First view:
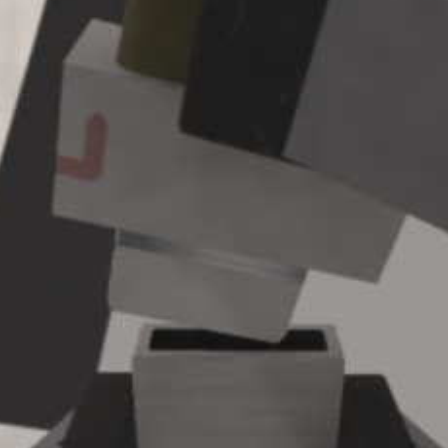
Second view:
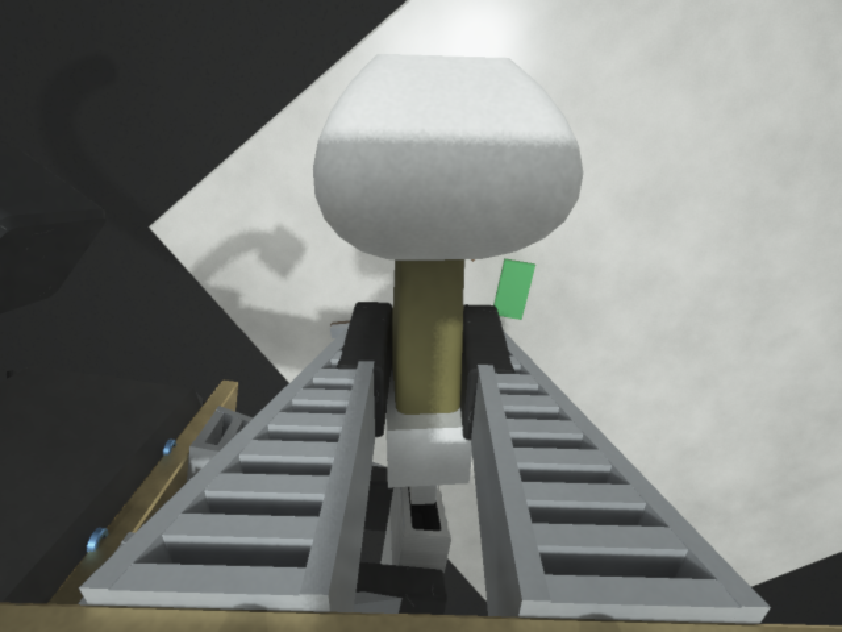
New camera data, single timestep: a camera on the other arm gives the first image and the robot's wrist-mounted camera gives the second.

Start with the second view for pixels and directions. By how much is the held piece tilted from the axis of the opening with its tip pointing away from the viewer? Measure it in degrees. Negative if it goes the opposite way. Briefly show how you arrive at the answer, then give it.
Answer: If it were straight, the held piece would be seen about 57° from end-on
It's seen about 43° from end-on
Its rear end leans 57 - 43 = 14° toward the viewer, so its tip points away from the viewer
Final answer: 14
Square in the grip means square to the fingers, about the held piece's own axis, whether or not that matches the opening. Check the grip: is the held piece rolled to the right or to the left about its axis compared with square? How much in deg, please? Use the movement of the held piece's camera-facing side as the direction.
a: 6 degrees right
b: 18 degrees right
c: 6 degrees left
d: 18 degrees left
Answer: a
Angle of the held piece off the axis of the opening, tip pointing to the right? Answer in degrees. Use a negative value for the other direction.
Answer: 6
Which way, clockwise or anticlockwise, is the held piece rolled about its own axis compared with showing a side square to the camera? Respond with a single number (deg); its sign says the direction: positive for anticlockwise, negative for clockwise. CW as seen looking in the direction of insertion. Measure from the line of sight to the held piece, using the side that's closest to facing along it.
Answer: 6
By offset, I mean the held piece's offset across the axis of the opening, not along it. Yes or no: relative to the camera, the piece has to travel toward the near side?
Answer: Yes
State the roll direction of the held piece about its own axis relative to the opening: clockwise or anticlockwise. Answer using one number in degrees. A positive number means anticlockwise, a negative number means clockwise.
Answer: 1
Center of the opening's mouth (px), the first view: [238, 339]
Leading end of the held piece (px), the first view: [196, 314]
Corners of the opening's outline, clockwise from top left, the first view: [152, 328], [323, 329], [329, 351], [147, 350]
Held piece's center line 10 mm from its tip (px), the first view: [212, 250]
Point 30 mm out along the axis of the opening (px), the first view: [241, 111]
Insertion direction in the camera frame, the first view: [-0.01, 0.86, 0.52]
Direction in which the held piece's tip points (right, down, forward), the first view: [-0.24, 0.74, 0.63]
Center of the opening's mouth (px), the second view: [422, 495]
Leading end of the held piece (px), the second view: [419, 467]
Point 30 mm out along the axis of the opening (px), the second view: [442, 387]
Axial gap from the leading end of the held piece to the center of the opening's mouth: 4.2 mm
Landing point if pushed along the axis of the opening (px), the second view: [416, 481]
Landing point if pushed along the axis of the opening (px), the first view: [197, 342]
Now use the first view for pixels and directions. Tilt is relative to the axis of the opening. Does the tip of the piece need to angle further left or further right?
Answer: Further right
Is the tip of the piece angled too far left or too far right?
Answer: Too far left
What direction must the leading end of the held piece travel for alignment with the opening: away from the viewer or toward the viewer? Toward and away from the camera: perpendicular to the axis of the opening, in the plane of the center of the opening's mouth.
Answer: Away
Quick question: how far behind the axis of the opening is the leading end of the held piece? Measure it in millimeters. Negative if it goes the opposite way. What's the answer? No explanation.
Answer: -0.8
